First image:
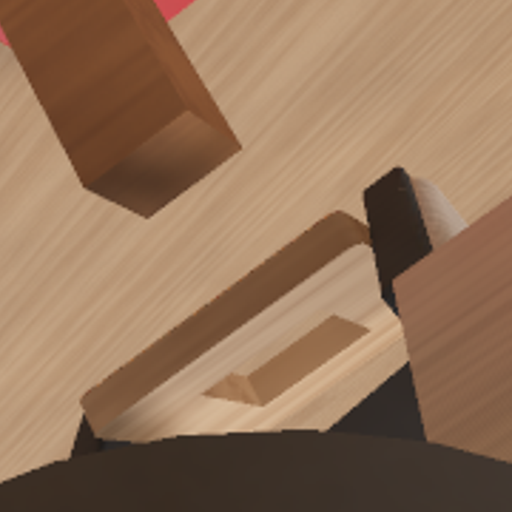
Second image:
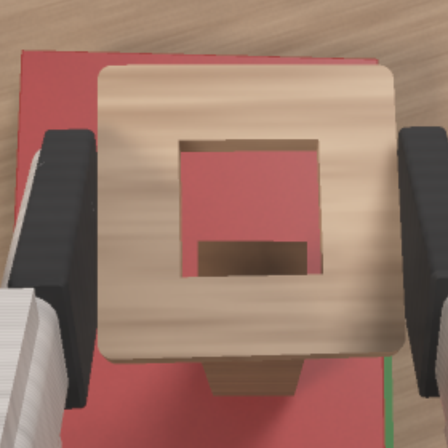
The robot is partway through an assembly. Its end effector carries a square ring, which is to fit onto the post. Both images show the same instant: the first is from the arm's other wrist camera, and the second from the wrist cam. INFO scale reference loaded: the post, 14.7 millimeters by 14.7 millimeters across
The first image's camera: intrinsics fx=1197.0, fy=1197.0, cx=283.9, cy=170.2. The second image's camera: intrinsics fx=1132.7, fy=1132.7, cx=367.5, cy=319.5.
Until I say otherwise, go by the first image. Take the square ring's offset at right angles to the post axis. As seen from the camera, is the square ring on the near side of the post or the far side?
far
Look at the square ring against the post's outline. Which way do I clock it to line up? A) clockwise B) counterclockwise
A
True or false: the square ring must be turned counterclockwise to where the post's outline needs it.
False
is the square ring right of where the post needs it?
yes
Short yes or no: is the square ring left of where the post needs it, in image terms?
No
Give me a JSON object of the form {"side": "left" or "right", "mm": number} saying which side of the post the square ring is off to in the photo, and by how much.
{"side": "right", "mm": 1.4}
